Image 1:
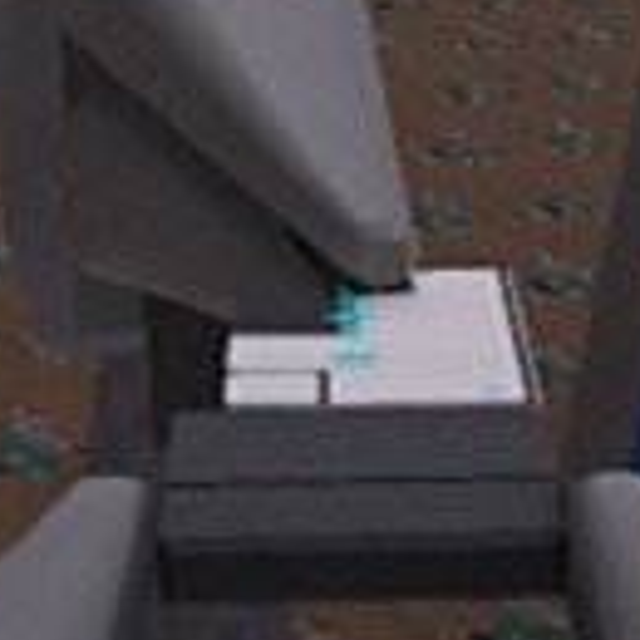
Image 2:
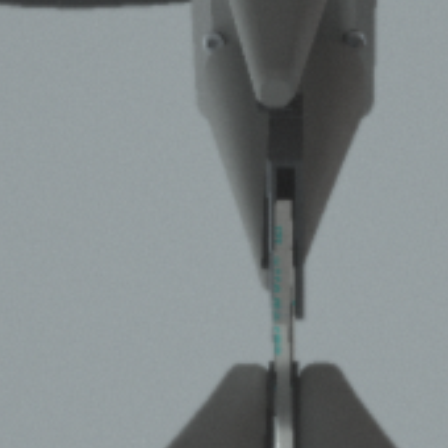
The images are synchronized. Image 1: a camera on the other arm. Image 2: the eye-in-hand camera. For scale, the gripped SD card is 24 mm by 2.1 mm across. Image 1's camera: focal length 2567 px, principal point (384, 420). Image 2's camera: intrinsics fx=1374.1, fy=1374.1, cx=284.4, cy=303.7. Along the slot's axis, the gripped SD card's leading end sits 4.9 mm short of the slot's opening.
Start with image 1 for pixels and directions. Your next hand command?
Move the gripped SD card 2.2 mm to the left. Then slide it straight in.
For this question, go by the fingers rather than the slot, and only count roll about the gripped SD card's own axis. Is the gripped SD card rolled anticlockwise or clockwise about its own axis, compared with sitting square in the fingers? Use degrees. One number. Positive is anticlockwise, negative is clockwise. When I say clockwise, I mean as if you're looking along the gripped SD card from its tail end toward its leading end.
+1
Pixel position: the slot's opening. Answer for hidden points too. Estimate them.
(356, 439)
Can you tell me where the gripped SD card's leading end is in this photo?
(383, 413)
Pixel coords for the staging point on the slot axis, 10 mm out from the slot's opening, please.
(353, 392)
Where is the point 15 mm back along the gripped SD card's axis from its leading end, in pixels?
(377, 347)
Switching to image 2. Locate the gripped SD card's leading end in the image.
(286, 274)
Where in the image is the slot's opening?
(286, 243)
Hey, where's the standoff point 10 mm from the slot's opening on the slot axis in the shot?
(286, 279)
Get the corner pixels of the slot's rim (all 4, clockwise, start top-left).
(276, 167), (294, 167), (296, 315), (279, 315)
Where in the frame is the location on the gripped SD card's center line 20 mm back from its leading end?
(284, 352)
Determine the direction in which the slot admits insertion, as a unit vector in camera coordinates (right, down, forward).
[0.01, -0.53, 0.85]
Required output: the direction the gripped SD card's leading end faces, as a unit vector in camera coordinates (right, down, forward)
[0.01, -0.53, 0.85]
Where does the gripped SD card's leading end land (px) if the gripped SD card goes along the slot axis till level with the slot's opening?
(286, 256)
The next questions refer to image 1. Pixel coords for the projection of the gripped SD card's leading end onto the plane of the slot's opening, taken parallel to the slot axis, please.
(385, 437)
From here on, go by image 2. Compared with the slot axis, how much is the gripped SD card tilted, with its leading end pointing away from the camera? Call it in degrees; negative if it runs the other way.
0
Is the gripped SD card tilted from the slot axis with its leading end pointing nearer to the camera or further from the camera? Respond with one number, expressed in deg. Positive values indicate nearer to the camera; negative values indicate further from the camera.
0
